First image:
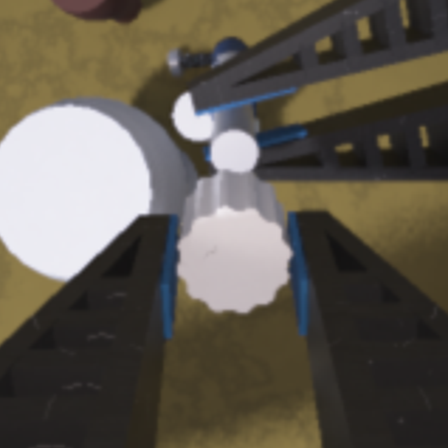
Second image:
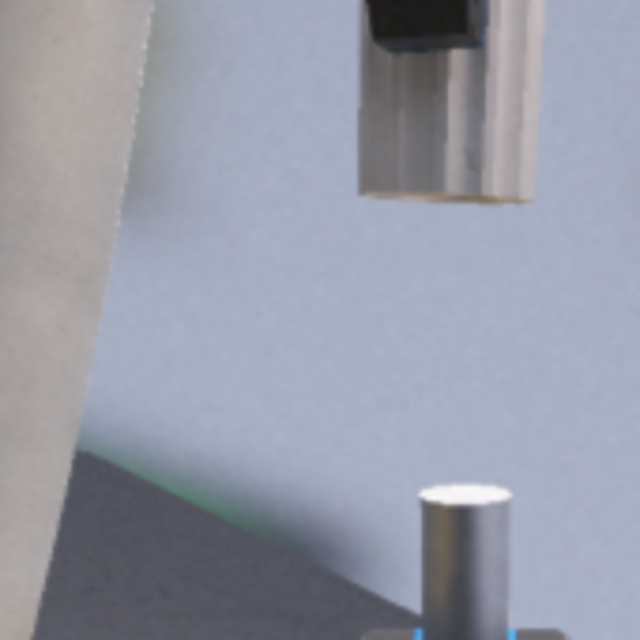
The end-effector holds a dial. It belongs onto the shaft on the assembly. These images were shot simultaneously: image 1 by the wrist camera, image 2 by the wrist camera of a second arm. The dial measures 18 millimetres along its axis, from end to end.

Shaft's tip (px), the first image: [234, 153]
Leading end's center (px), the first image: [233, 216]
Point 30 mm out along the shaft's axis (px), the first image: [235, 213]
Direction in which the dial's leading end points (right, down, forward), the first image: [-0.01, -0.33, 0.94]
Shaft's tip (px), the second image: [465, 494]
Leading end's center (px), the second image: [446, 198]
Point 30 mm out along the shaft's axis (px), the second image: [465, 158]
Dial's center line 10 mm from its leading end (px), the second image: [449, 75]
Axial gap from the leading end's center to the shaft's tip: 27 mm
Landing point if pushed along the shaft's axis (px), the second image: [447, 492]
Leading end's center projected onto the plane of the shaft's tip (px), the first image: [232, 163]
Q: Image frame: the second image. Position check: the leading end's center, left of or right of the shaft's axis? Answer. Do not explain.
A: Left
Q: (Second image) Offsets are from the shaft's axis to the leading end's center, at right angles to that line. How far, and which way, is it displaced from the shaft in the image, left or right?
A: 2 mm left
